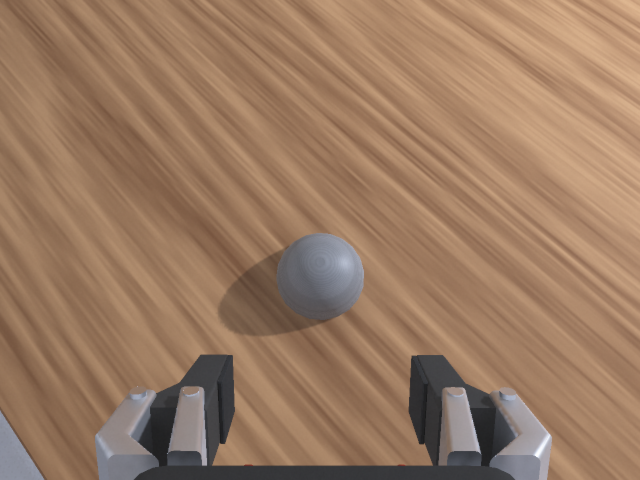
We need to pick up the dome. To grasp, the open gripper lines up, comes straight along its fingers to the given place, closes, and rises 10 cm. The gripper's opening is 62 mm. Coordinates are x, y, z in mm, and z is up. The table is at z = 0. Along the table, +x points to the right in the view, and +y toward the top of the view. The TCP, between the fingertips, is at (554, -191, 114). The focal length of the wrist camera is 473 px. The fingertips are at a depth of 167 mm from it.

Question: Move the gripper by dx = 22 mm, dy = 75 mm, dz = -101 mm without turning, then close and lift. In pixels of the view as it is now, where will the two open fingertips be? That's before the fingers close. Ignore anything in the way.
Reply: (305, 273) and (406, 273)

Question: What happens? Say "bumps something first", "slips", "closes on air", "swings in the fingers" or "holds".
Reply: bumps something first

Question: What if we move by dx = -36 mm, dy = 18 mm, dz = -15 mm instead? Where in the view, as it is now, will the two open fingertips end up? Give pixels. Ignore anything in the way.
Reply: (152, 339) and (308, 339)

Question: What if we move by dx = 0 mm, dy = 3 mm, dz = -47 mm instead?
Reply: (251, 385) and (390, 386)
